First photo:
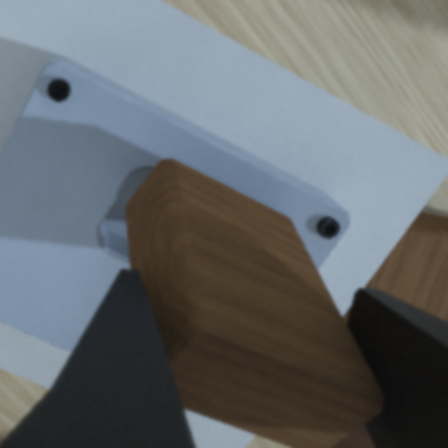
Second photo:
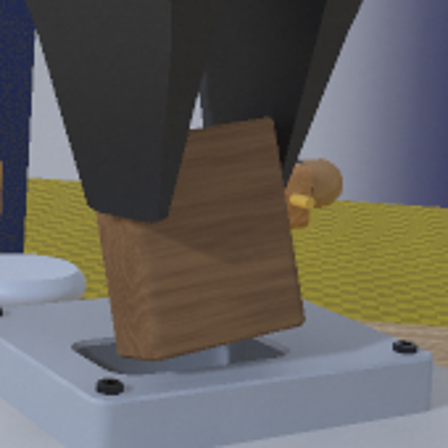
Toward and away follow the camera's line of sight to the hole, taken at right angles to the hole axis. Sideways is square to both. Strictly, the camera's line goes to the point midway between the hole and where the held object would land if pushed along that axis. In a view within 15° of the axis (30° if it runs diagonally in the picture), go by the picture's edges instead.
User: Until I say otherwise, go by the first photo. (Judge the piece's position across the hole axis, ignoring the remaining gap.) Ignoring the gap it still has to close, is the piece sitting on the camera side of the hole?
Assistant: Yes
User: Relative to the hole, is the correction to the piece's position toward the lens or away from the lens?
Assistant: Away from the lens
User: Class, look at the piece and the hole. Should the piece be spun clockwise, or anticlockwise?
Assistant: anticlockwise
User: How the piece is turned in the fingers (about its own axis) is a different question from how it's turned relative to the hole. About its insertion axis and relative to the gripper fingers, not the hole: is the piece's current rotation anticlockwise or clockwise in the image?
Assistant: clockwise
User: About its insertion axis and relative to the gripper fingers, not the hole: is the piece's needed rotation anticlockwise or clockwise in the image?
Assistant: anticlockwise
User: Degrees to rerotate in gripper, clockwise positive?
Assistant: -24.9°
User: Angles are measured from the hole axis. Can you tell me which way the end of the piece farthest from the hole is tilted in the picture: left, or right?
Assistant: Left
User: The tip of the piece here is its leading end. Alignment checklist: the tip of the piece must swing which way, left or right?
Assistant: left
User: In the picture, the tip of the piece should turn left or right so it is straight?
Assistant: left
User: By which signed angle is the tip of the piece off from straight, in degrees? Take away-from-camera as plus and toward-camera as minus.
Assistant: -13.1°
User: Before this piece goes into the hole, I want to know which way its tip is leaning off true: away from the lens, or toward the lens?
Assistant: Toward the lens
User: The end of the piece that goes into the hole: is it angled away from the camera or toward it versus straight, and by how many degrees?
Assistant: Toward the camera, 13.1°
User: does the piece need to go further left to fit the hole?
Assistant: yes
